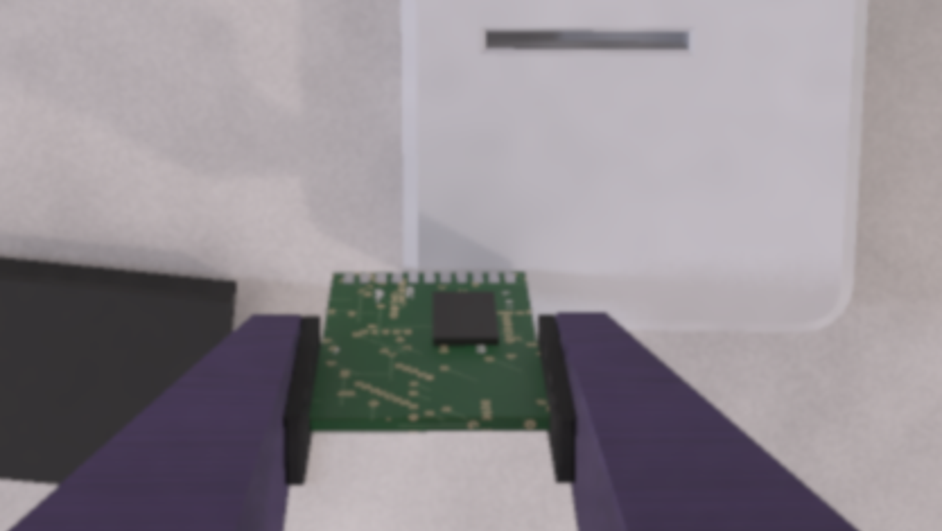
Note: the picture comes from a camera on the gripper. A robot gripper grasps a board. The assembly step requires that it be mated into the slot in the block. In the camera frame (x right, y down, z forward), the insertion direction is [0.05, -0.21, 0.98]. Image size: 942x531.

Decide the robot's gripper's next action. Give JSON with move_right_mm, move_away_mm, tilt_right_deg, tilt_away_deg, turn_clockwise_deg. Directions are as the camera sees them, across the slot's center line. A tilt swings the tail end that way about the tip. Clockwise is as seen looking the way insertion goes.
{"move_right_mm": 18.7, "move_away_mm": -30.5, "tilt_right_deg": -3, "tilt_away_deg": 0, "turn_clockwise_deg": 0}

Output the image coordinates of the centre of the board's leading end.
[428, 277]

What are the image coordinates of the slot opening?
[587, 41]

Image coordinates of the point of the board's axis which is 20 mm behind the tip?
[429, 337]

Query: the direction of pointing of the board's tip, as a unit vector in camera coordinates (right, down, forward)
[0.00, -0.22, 0.98]

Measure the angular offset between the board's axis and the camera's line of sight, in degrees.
20°

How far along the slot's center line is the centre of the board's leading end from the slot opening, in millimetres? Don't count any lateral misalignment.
Can't tell exactly when looking along the axis: roughly 0 to 7 mm. A look from the side would help.

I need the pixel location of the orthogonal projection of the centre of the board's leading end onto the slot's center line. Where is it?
[587, 43]

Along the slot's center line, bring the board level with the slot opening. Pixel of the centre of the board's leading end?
[429, 273]
